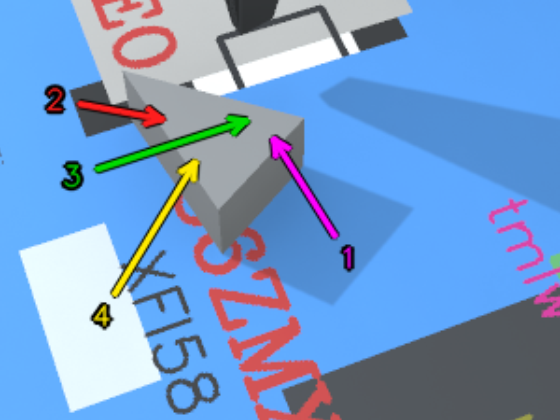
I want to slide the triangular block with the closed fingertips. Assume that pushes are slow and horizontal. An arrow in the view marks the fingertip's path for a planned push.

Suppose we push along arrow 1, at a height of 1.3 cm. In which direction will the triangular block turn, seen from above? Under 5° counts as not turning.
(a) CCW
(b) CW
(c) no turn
a
